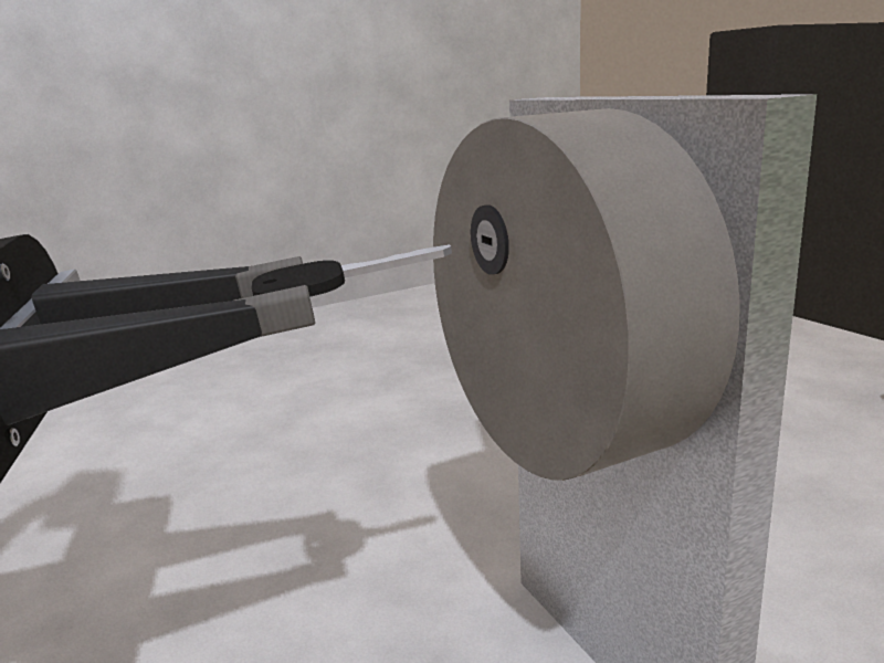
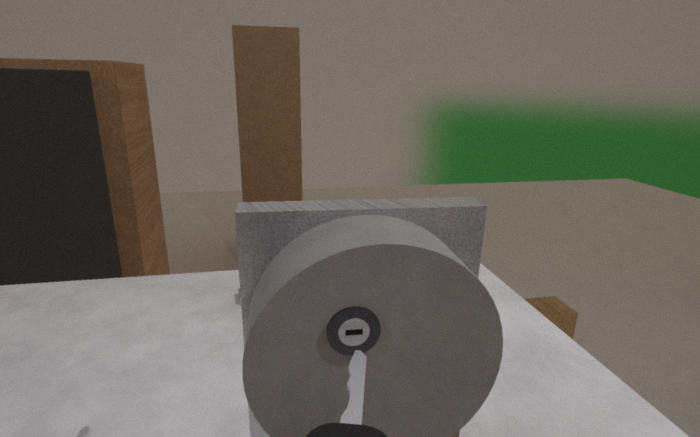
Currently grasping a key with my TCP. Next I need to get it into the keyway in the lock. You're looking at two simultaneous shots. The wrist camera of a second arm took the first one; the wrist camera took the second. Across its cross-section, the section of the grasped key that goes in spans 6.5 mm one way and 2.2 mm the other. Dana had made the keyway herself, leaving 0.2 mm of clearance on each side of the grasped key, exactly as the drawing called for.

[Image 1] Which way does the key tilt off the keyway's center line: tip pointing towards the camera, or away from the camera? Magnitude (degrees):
14° towards

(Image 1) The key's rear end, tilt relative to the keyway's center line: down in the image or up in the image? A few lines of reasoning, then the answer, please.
Tip at [450, 248]
50 mm back along its center line: [286, 283]
If it were straight, that would be at [289, 275]
The difference has a component of 7.9 px down in the image
At about 3.54 px/mm, that's 7.9 / 3.54 = 2.2 mm
Its rear end leans asin(2.2 / 50) = 3° that way, so its tip points up in the image
Answer: Down

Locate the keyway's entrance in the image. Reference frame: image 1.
[486, 240]

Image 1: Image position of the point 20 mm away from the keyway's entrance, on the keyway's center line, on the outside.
[428, 249]

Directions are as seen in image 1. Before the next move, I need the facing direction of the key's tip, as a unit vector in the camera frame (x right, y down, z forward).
[0.96, -0.22, 0.16]

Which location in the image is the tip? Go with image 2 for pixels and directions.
[358, 352]

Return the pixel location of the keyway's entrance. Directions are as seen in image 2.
[354, 332]

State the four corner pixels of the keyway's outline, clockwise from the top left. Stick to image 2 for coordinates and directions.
[345, 329], [362, 328], [362, 334], [345, 335]

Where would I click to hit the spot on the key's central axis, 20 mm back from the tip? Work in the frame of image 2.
[353, 393]

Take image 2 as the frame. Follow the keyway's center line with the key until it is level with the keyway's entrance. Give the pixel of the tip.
[352, 334]

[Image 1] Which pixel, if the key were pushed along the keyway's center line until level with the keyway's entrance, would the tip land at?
[486, 243]

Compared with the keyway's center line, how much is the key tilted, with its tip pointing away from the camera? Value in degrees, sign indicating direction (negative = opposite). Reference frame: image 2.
-2

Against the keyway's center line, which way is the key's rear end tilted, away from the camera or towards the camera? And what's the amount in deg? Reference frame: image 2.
2° away
